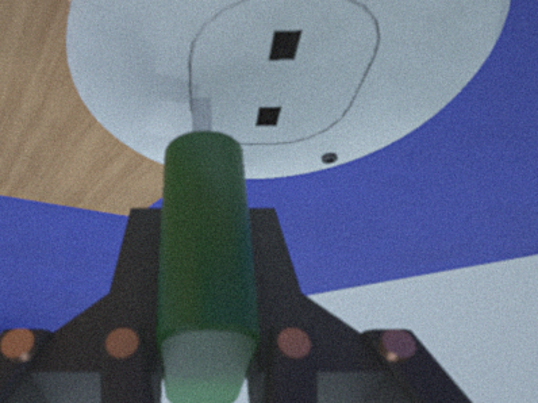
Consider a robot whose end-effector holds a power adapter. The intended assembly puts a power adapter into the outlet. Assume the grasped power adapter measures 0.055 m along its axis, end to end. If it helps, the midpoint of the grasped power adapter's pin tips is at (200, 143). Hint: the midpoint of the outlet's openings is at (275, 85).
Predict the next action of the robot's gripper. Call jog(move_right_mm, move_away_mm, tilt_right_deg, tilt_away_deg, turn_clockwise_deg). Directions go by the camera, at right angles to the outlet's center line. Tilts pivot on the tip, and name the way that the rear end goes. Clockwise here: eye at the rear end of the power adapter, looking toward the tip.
jog(17.5, -12.0, -1, 11, -1)
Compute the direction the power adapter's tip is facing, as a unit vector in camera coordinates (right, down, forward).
[0.00, -0.83, 0.55]
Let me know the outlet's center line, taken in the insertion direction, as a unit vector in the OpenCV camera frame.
[0.00, -0.93, 0.38]
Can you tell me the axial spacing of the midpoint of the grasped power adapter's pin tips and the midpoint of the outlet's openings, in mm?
5 mm
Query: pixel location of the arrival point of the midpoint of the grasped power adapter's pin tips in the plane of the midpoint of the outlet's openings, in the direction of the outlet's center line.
(199, 125)
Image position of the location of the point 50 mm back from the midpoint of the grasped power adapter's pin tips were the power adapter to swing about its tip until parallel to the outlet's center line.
(203, 360)
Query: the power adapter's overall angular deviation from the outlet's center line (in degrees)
11.1 degrees
